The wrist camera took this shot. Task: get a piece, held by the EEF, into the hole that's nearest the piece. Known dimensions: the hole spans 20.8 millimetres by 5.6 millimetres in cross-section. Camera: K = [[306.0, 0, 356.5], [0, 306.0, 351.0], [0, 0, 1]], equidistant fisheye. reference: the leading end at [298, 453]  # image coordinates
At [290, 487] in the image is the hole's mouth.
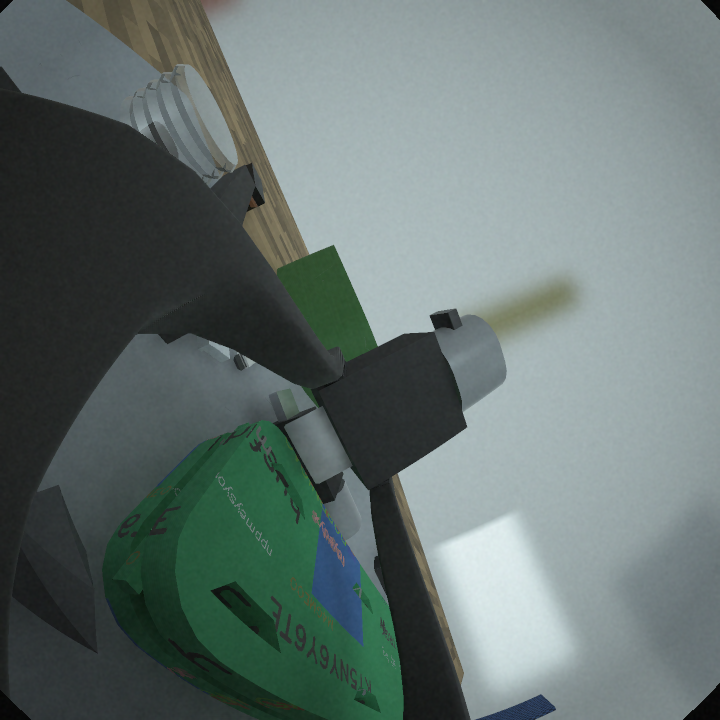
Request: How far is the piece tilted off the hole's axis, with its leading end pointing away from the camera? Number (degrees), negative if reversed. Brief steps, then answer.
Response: If it were straight, the piece would be seen about 71° from end-on
It's seen about 87° from end-on
Its back end leans 87 - 71 = 16° further from the camera, so its leading end points nearer to the camera
=> -16
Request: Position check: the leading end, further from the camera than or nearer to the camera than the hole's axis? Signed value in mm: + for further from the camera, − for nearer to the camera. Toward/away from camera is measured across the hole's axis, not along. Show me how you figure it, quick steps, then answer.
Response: Leading end at [298, 453], hole at [290, 487]
Gap along the axis ≈ 5.0 mm
Pushed straight in, it lands at [283, 458]
Its miss has a component of 2.8 px further from the camera
Scale that way ≈ 1.36 px/mm
Offset = 2.8 / 1.36 = 2.1 mm
=> 2.1
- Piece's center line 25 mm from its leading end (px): [376, 412]
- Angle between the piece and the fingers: 109 degrees
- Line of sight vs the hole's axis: 67 degrees
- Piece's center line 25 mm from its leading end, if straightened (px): [383, 423]
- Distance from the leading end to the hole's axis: 8.6 mm
